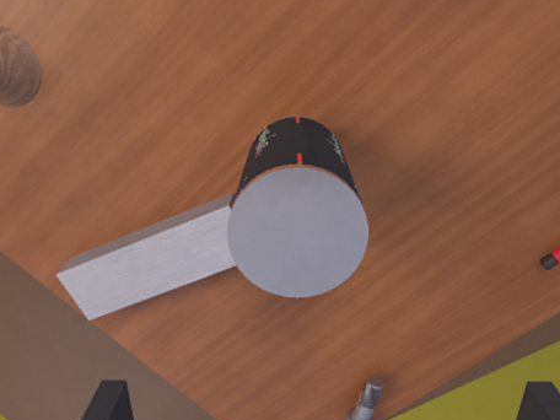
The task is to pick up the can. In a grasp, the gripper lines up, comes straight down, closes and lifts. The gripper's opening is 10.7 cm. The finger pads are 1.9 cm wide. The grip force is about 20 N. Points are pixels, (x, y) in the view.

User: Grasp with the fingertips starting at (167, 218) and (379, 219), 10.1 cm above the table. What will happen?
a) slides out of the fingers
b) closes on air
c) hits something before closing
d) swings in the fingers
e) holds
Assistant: e
